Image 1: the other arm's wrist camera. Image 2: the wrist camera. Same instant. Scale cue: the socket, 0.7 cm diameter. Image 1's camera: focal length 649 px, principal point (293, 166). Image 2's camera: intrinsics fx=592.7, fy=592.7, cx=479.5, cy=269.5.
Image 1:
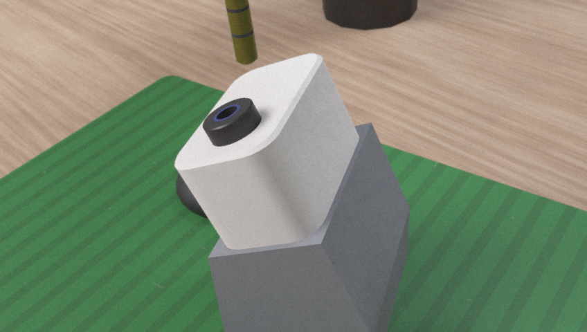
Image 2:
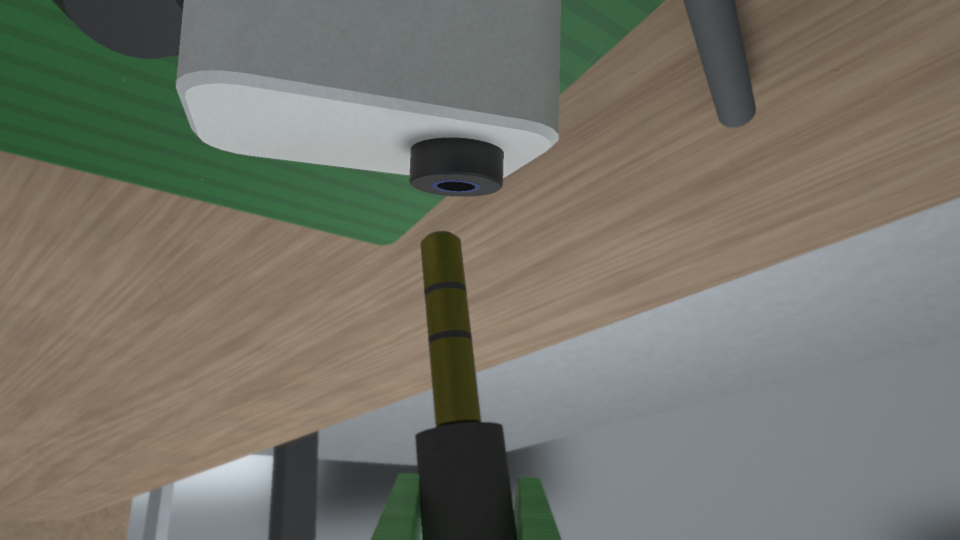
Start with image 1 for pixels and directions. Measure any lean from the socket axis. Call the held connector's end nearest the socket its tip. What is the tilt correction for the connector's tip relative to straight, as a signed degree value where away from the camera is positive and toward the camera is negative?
-13.4°

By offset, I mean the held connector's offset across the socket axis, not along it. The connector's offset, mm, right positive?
13 mm

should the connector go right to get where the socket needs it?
no

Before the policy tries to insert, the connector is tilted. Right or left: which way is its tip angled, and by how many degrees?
Left, 15.1 degrees

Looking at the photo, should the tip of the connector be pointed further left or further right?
It should be pointed further right.

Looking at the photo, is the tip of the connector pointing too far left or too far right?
It's pointing too far left.
